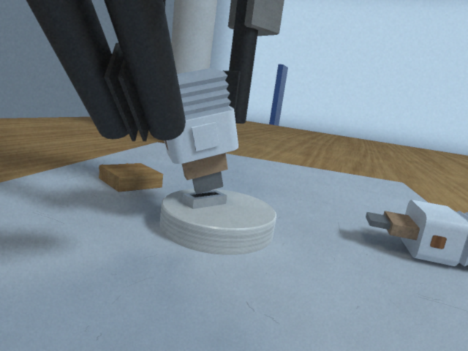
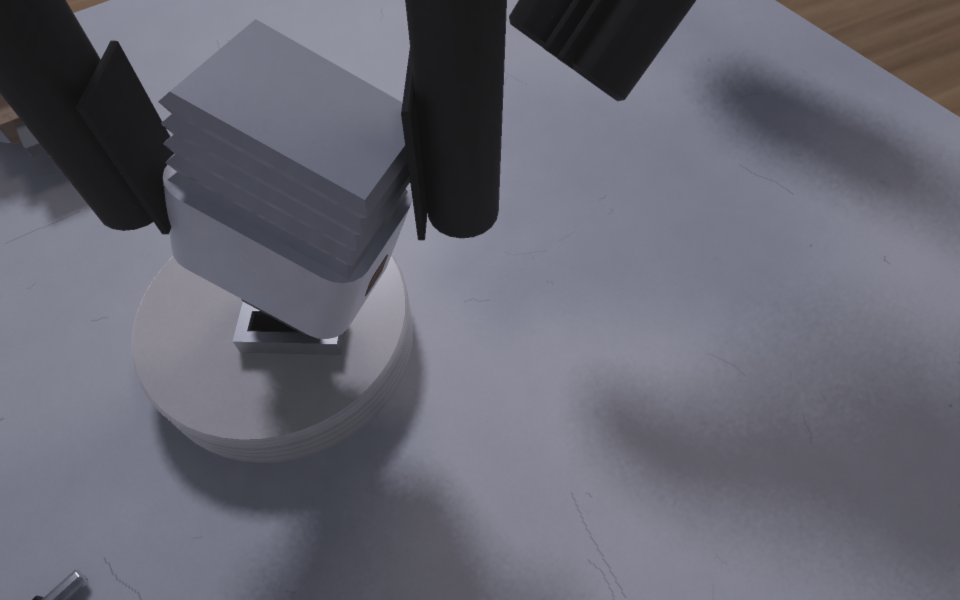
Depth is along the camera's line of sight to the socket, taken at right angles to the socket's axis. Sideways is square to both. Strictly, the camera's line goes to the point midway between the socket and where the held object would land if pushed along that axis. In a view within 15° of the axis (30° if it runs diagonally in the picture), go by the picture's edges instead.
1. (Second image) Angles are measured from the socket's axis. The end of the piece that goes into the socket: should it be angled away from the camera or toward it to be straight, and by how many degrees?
Toward the camera, 10.8°
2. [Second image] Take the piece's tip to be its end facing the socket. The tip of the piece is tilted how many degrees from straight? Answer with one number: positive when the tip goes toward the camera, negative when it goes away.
-10.8°
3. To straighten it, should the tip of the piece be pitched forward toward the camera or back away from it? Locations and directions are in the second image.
The tip should be pitched forward toward the camera.
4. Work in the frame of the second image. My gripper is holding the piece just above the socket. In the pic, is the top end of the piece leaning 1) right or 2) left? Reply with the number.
1
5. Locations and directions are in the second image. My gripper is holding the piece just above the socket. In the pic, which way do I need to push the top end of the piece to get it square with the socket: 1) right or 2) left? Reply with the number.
2
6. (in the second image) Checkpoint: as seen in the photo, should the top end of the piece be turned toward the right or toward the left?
left
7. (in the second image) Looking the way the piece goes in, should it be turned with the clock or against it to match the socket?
Against it
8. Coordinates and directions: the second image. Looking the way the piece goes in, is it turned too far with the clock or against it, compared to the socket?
With it
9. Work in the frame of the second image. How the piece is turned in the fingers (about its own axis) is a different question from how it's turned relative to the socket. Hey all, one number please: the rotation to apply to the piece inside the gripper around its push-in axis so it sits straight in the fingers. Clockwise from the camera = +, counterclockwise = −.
-20.9°
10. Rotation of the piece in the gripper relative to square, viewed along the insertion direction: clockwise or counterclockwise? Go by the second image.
Clockwise
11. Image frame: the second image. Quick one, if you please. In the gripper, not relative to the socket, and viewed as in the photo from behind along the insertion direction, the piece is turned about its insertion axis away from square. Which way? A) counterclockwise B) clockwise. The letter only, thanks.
B
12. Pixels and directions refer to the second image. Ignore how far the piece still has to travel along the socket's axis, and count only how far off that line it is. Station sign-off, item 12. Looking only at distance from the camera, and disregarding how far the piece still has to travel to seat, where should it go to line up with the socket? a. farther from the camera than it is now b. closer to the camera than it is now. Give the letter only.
b
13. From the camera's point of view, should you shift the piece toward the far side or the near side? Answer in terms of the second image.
The near side
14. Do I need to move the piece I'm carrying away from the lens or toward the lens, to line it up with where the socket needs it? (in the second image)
I need to move it toward the lens.
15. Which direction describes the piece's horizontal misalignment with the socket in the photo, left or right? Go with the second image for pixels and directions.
Left
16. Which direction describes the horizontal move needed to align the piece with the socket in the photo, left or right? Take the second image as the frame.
Right
